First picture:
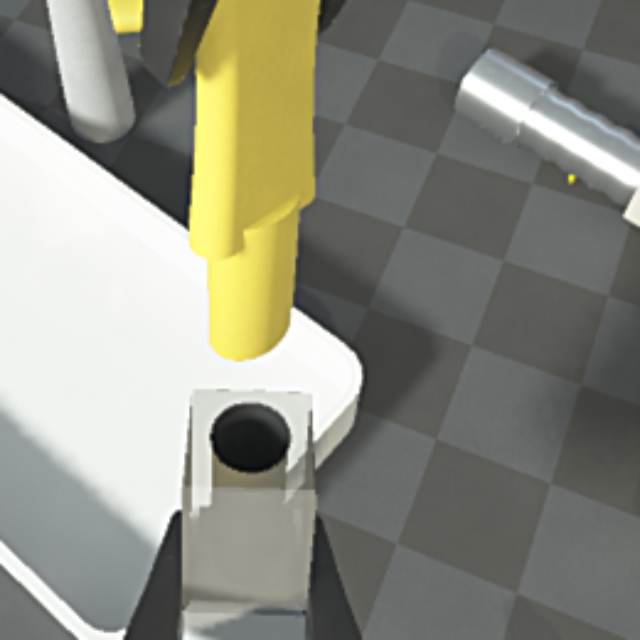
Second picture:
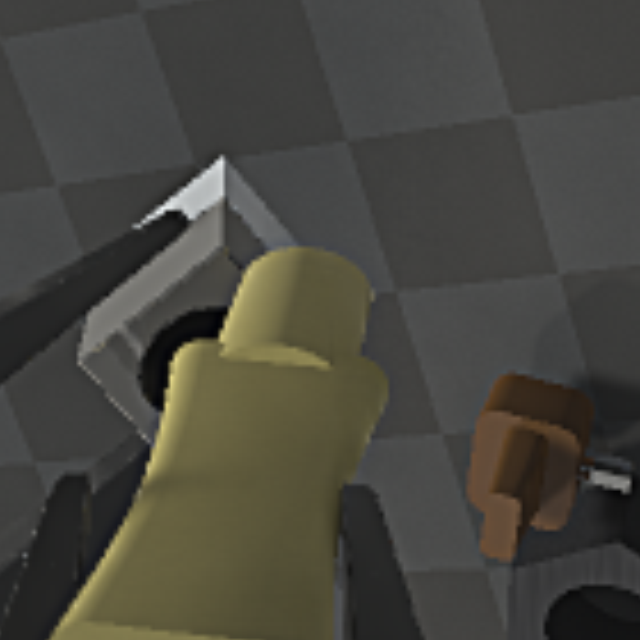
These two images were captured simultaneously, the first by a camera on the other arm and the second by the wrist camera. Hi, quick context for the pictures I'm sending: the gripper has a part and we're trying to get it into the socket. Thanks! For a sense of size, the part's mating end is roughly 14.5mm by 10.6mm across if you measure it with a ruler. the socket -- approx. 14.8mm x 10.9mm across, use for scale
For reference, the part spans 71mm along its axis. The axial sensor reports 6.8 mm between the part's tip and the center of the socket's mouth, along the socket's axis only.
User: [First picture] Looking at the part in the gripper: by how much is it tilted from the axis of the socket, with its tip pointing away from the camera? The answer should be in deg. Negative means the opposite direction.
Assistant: +12
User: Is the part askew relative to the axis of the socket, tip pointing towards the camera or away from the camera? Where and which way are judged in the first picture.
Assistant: Away
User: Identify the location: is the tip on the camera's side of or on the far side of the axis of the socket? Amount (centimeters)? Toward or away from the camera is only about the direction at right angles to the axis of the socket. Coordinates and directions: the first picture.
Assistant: Far side, 1.61 cm
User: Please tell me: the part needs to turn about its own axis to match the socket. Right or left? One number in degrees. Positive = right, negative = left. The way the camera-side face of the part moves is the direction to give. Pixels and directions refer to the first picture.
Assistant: +42
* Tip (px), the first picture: [250, 331]
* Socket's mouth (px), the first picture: [250, 436]
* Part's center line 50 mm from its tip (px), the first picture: [258, 30]
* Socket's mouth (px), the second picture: [198, 361]
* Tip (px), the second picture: [307, 289]
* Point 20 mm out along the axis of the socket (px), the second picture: [195, 423]
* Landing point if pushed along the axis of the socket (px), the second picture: [304, 272]
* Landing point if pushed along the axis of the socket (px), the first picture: [248, 367]
